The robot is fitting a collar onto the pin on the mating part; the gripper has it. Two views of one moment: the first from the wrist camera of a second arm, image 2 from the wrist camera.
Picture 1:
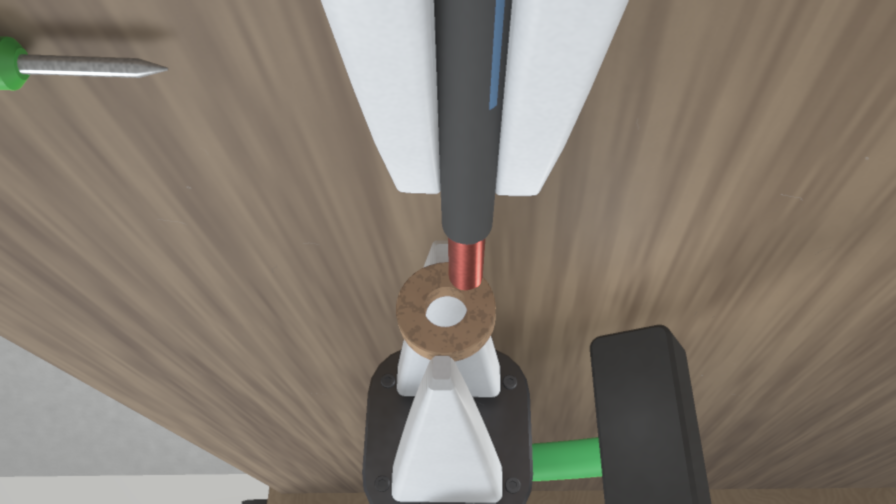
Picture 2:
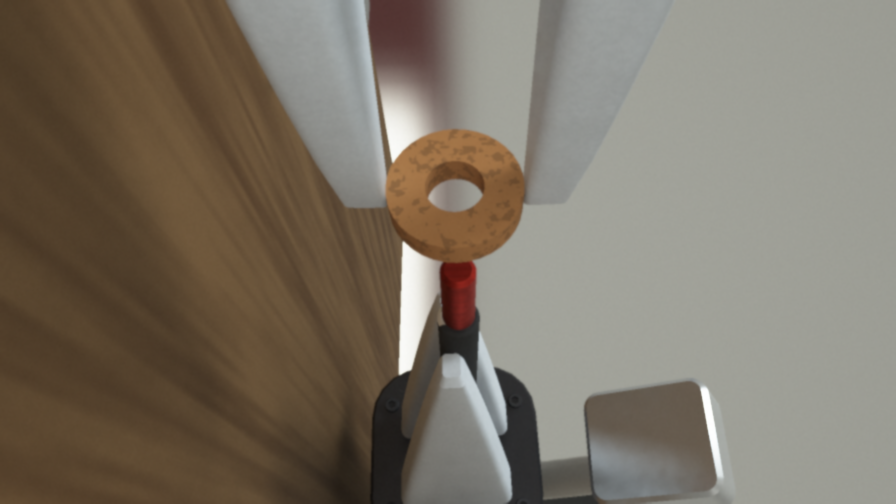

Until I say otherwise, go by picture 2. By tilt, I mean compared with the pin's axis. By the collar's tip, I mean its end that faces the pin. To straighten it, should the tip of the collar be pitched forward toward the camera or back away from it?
The tip should be pitched forward toward the camera.

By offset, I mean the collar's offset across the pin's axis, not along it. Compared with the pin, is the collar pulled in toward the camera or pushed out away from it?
Pushed out

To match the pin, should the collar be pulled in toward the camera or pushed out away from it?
Pulled in

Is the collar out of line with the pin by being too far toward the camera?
No
